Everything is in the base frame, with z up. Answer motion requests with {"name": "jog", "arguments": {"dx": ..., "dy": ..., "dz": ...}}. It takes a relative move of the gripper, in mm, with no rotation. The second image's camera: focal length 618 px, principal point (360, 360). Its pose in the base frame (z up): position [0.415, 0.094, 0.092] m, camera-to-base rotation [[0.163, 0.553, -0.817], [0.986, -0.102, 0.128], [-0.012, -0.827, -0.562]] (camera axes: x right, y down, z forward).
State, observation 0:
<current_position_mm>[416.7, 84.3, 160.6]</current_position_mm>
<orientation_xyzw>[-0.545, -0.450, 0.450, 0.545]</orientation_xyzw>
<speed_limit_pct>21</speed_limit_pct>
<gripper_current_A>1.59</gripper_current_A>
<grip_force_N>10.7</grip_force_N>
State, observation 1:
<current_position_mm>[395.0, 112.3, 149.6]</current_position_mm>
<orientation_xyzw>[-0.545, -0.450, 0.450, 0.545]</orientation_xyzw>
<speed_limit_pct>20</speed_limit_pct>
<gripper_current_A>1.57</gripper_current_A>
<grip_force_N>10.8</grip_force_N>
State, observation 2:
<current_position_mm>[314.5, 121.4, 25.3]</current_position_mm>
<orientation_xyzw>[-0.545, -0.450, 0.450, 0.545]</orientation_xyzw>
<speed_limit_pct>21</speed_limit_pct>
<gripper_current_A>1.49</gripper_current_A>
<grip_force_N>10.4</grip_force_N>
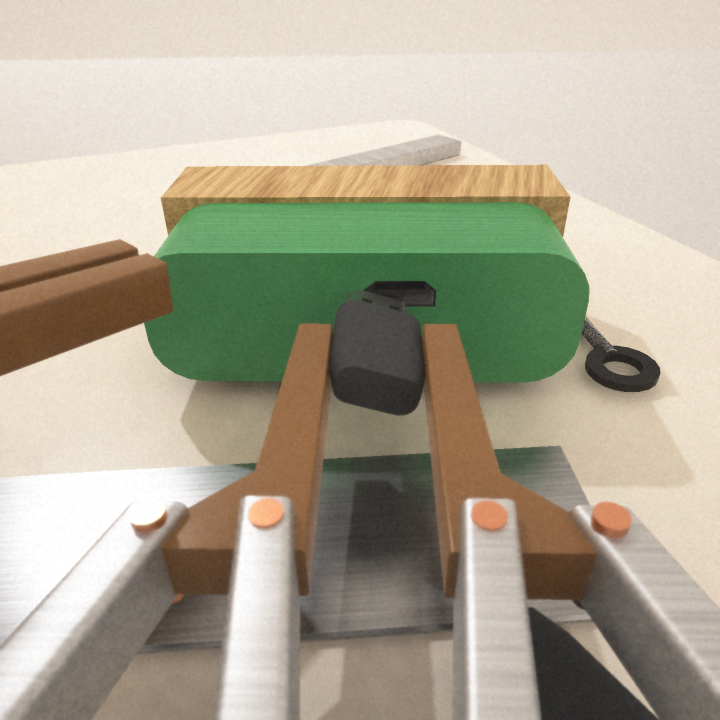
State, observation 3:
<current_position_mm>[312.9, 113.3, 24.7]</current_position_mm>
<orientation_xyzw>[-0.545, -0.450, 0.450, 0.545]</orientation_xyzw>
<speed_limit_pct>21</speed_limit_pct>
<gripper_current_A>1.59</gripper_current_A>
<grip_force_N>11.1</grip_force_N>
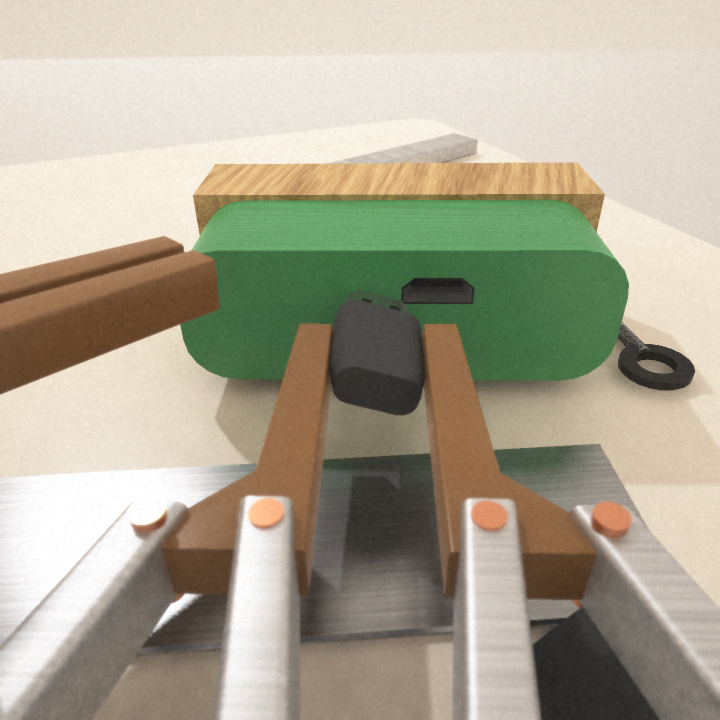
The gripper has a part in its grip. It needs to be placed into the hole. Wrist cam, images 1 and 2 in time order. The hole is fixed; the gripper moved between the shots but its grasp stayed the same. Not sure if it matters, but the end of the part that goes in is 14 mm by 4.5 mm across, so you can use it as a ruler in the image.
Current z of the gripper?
24.7 mm
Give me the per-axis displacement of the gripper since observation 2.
[-1.6, -8.1, -0.6]
